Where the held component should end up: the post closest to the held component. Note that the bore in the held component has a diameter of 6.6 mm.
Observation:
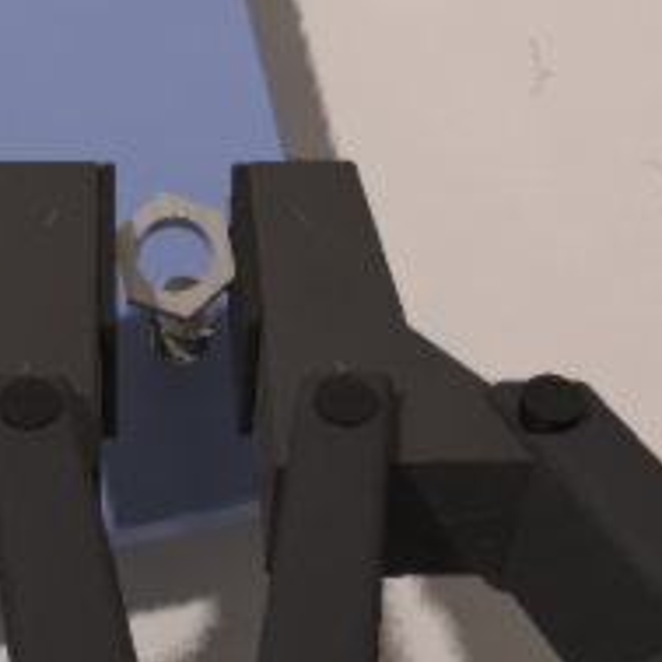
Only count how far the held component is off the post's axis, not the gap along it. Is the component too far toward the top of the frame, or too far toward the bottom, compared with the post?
Too far toward the top
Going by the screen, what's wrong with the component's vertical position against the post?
It's high
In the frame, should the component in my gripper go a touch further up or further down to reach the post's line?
down
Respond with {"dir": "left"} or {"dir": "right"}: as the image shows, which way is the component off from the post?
{"dir": "left"}
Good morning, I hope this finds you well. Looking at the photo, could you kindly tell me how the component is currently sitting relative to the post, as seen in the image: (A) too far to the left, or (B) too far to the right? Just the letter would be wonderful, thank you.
A
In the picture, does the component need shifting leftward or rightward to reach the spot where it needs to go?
It needs shifting rightward.
